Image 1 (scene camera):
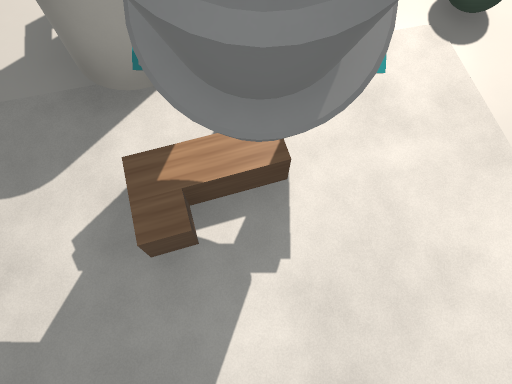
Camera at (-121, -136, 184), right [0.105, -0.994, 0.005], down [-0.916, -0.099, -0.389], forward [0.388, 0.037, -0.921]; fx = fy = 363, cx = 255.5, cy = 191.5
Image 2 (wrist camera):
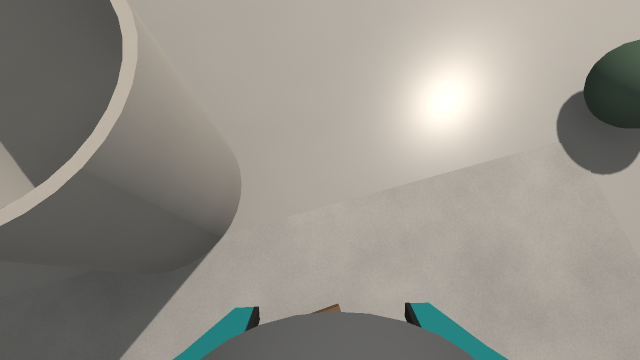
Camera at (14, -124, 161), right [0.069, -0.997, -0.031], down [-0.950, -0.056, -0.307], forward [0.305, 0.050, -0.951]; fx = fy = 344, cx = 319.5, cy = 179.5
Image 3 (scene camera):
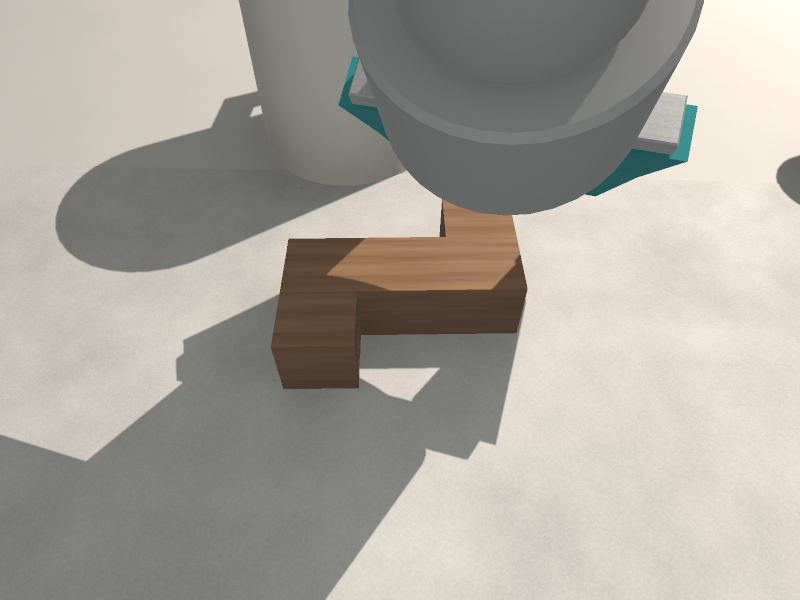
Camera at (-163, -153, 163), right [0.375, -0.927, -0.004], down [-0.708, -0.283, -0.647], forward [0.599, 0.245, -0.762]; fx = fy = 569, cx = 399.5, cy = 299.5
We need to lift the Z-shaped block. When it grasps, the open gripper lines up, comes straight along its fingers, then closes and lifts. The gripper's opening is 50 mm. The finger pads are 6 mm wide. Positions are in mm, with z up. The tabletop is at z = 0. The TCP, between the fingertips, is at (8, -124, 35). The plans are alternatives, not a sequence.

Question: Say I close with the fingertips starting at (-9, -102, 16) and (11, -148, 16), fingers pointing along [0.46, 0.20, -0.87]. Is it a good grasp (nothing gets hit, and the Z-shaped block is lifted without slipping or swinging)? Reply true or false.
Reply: true

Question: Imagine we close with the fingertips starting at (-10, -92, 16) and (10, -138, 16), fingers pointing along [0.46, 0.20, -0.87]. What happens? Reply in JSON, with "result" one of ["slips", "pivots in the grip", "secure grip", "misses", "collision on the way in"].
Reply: {"result": "secure grip"}

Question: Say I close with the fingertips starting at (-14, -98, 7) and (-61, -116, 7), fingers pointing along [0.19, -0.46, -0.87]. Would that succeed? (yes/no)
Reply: yes

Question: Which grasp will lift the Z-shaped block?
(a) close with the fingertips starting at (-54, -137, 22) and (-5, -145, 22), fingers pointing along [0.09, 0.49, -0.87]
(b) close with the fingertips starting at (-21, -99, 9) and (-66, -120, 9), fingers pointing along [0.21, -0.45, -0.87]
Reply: (b)

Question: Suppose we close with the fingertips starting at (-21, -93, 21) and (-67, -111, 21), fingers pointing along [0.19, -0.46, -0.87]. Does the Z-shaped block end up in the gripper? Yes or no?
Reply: Yes

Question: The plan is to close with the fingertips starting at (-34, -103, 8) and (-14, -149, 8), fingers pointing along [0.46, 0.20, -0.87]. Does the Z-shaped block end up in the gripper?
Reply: No

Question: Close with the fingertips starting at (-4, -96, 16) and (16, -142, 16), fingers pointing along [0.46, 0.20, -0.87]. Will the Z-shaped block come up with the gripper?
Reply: Yes
